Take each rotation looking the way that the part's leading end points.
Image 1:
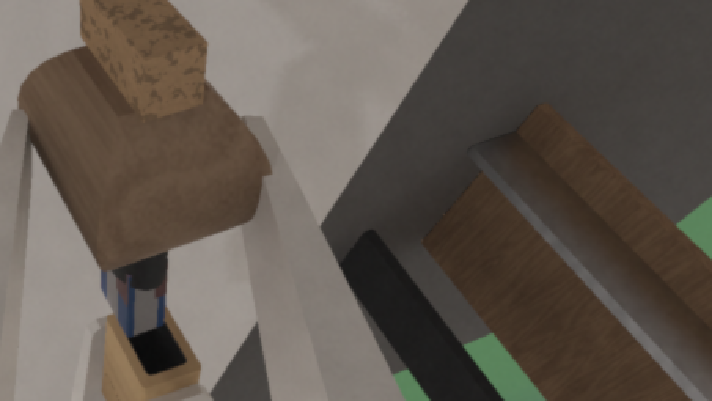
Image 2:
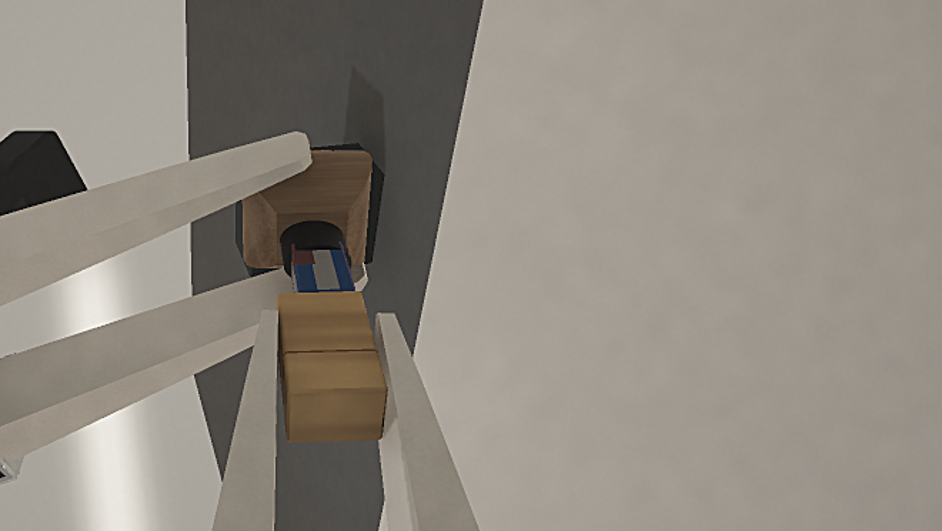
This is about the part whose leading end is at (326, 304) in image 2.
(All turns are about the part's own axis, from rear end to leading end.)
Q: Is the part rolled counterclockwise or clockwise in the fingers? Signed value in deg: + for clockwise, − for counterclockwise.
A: -24
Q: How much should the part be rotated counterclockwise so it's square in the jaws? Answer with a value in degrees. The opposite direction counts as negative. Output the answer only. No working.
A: -24
